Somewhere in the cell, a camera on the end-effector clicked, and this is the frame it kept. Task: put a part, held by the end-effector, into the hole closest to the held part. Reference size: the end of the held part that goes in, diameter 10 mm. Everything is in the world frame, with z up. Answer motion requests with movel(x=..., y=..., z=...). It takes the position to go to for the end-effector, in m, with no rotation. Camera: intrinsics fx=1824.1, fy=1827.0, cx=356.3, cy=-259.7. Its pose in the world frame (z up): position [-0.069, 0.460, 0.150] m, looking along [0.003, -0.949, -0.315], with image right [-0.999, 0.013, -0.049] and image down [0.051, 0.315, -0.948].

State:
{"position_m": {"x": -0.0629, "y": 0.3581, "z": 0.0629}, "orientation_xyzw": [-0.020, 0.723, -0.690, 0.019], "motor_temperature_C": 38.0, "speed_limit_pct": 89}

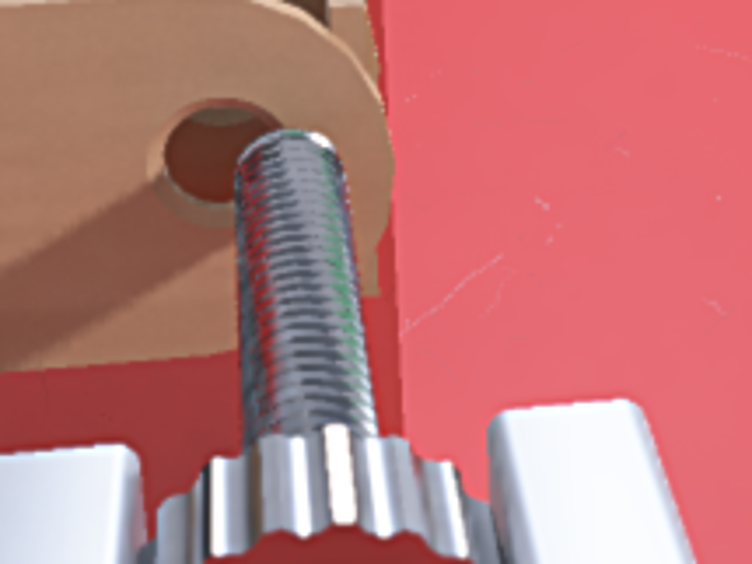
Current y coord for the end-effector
0.3581
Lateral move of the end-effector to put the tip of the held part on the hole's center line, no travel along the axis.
movel(x=-0.0569, y=0.3584, z=0.0626)
